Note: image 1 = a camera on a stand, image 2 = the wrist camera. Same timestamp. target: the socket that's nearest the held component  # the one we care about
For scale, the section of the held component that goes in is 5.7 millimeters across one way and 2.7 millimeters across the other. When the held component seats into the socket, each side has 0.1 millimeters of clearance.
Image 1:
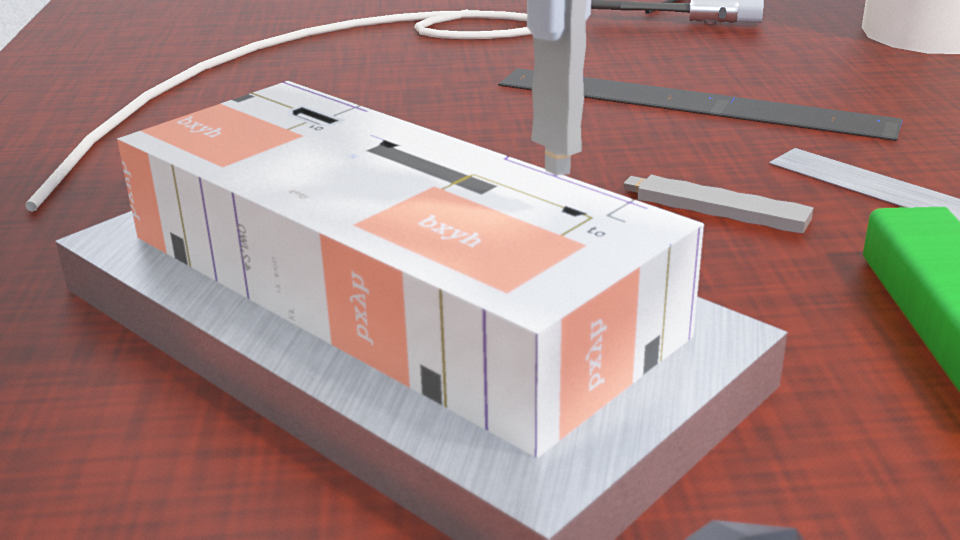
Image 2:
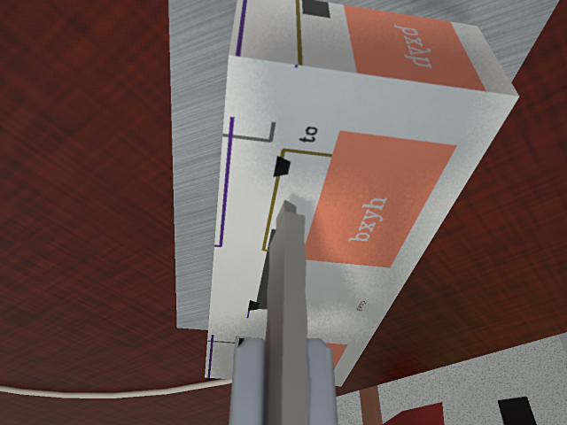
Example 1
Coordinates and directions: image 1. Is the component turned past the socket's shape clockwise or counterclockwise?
clockwise

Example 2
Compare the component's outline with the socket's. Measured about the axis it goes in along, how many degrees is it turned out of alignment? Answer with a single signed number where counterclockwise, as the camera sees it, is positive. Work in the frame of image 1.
-9 degrees

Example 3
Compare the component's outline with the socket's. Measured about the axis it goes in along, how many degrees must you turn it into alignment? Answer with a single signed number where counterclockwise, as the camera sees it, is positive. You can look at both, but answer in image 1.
+9 degrees

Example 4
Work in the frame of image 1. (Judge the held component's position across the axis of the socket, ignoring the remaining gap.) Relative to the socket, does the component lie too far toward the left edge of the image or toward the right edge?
It lies too far toward the left edge.

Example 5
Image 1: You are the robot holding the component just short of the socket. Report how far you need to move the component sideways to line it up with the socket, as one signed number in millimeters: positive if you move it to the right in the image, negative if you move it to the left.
+4 mm

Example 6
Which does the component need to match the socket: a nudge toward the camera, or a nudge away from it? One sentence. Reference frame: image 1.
It needs a nudge toward the camera.
